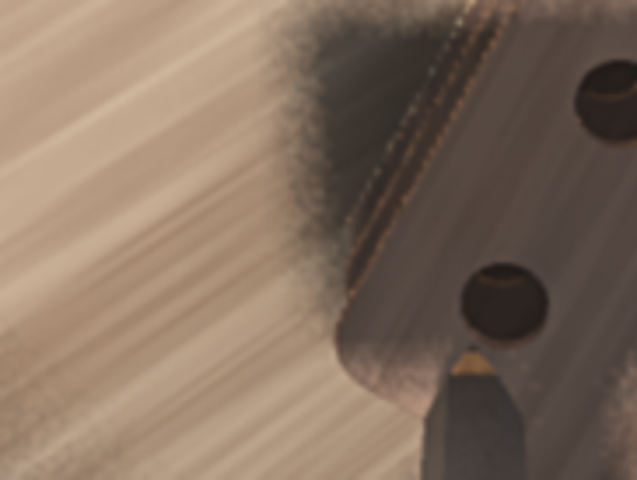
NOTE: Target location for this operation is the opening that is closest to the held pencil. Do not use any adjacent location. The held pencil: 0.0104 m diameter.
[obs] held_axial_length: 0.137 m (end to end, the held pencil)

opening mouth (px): (504, 306)
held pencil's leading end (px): (473, 349)
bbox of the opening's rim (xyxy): [459, 263, 549, 349]
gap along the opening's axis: 10.2 mm
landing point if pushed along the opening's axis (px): (473, 304)
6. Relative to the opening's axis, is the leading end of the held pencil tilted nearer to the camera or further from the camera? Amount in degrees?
further, 8 deg
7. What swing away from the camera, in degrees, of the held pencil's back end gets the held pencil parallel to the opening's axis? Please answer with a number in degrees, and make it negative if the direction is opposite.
8
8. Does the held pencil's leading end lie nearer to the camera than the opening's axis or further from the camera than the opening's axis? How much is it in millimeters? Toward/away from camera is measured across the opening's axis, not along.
nearer, 0.2 mm
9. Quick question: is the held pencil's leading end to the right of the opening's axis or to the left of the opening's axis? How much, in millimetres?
left, 3.9 mm
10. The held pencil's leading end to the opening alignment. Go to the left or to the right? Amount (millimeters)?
right, 3.9 mm
